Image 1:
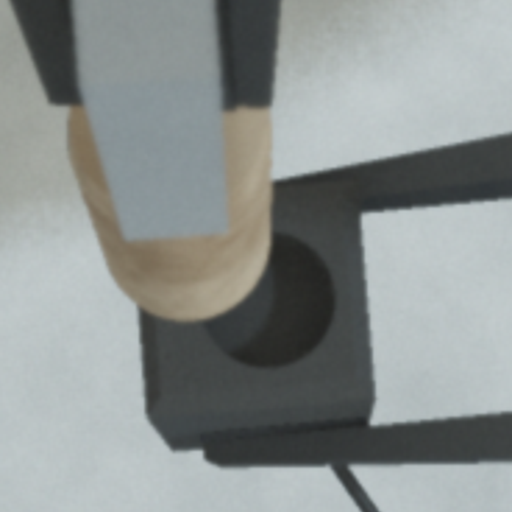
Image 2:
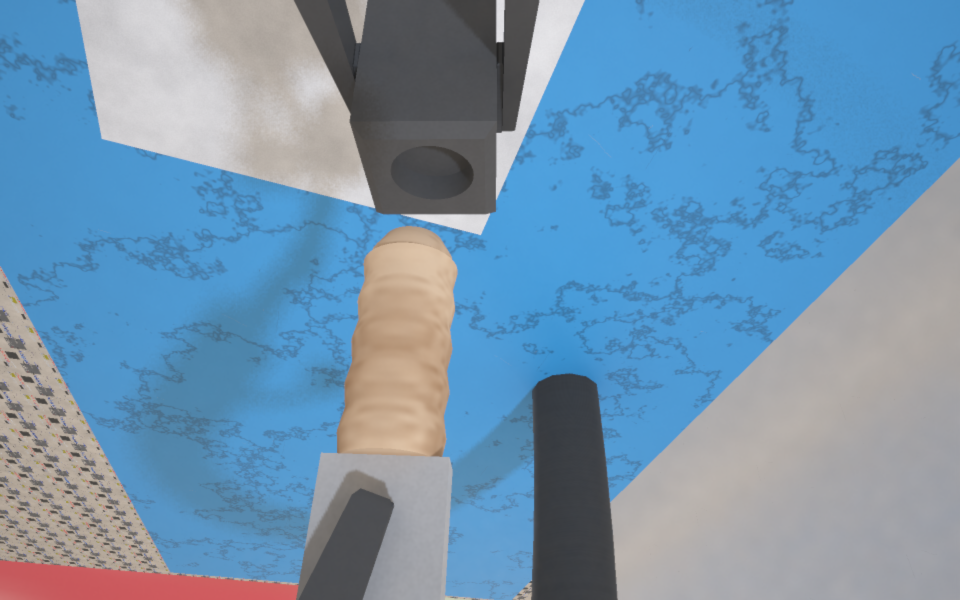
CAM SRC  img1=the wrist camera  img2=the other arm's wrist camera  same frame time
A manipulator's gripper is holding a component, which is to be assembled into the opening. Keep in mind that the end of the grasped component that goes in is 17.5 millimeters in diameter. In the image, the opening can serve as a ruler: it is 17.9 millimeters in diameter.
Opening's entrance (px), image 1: x=267, y=299
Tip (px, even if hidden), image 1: x=187, y=251
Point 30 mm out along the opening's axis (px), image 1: x=259, y=245
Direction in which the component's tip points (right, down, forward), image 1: [-0.04, 0.06, 1.00]
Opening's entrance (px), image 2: x=432, y=174
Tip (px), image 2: x=413, y=243
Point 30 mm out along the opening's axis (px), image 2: x=424, y=297
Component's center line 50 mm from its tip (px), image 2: x=387, y=473
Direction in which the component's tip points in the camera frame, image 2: [0.04, -0.87, 0.49]
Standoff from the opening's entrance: 11.8 mm
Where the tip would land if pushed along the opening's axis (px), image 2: x=417, y=200
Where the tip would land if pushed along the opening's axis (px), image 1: x=194, y=272
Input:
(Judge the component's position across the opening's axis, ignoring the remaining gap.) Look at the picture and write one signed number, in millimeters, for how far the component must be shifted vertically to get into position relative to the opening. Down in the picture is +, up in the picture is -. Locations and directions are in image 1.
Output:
+3.6 mm
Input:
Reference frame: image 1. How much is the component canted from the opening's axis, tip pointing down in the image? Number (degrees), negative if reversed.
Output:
2
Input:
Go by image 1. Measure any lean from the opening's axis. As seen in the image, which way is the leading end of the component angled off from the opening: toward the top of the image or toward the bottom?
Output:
bottom
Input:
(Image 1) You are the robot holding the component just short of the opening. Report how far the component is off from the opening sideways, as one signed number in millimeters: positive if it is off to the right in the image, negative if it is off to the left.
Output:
-9.5 mm
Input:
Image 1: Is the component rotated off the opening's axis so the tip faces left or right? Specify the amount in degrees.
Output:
Left, 2°
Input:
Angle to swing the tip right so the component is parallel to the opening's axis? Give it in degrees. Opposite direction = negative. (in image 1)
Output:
2
